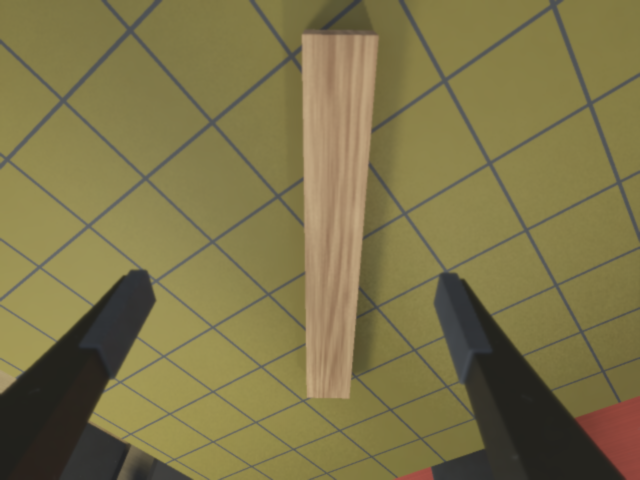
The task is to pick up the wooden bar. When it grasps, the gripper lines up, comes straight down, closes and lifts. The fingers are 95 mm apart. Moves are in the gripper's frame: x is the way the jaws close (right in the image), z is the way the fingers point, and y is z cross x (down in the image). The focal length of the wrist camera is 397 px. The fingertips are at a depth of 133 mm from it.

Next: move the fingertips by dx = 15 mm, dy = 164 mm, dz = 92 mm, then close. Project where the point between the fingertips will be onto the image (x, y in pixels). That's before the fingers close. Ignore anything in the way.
[329, 377]

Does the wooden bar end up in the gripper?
Yes

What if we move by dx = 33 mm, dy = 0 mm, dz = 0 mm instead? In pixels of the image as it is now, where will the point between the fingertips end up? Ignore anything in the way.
[392, 288]

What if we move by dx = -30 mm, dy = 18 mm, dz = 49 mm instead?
[238, 247]

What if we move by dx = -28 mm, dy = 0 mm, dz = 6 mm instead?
[214, 274]

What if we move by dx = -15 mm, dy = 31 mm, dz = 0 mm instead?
[257, 349]

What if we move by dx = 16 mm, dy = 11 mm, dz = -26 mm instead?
[343, 373]

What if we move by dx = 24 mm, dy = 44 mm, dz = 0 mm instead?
[357, 373]
